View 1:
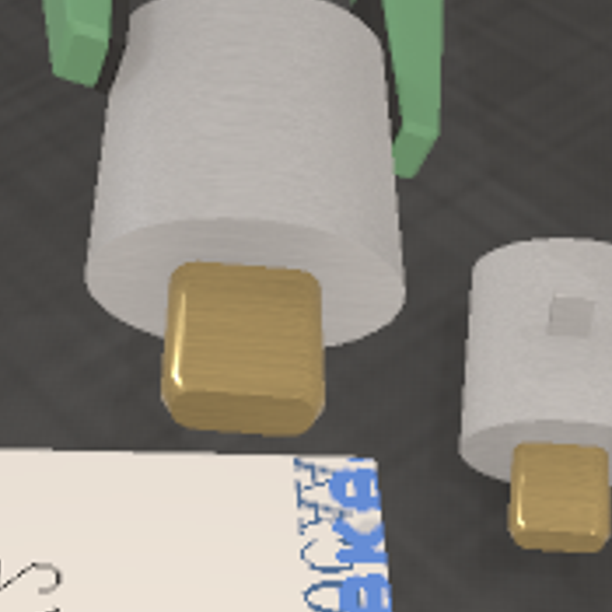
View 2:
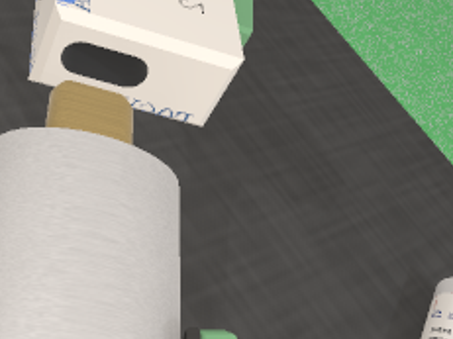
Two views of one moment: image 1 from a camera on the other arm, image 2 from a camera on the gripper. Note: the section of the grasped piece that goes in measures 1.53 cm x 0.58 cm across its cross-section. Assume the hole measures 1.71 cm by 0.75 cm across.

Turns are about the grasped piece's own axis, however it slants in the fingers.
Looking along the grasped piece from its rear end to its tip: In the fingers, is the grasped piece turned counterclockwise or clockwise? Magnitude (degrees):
clockwise, 15°
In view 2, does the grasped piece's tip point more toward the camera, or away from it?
away
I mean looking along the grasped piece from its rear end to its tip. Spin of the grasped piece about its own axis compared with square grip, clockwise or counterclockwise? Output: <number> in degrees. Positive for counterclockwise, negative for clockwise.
-15
